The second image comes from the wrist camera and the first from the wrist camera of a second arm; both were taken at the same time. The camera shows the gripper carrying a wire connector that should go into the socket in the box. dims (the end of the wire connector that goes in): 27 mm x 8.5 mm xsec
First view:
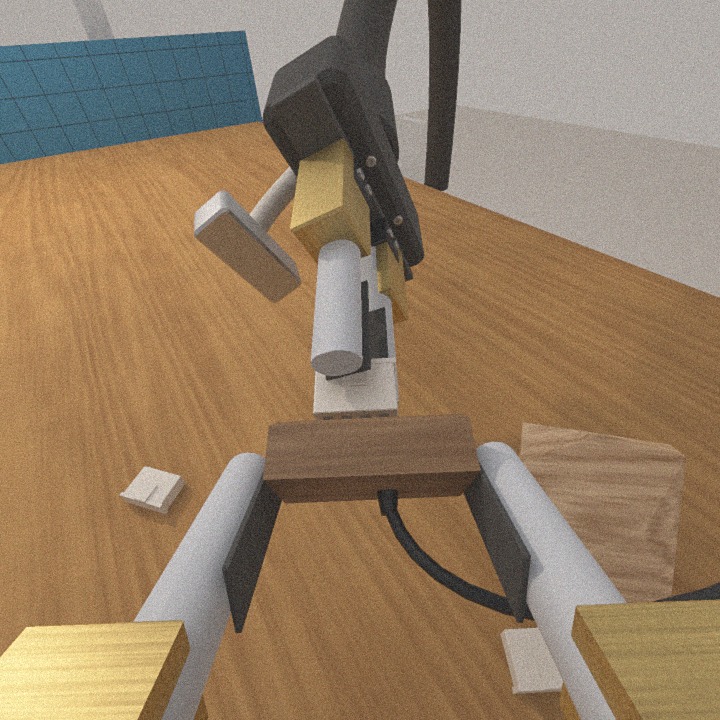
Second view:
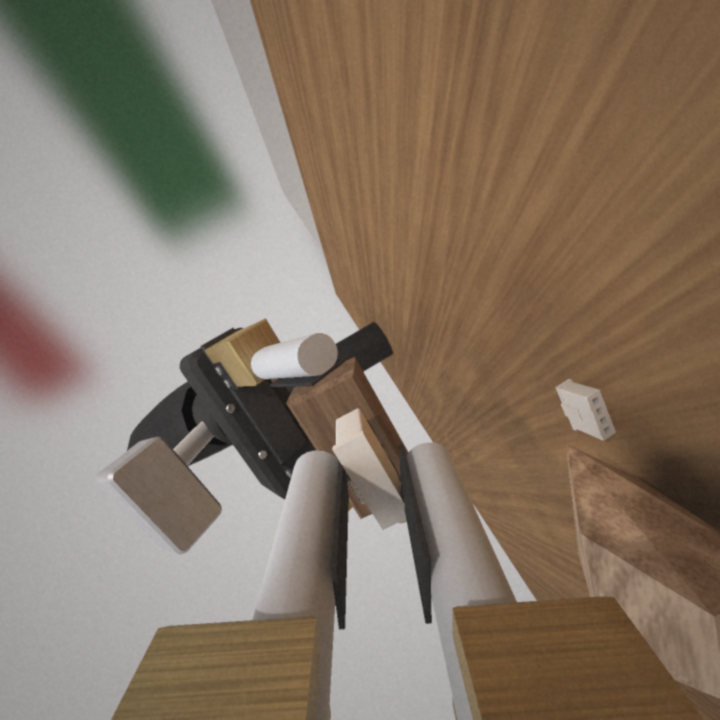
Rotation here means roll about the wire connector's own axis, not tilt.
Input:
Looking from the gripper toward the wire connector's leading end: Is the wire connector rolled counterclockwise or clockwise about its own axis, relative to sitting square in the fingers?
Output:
Counterclockwise

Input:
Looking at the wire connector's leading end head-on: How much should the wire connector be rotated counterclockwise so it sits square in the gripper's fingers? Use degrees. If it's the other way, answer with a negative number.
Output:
23.6
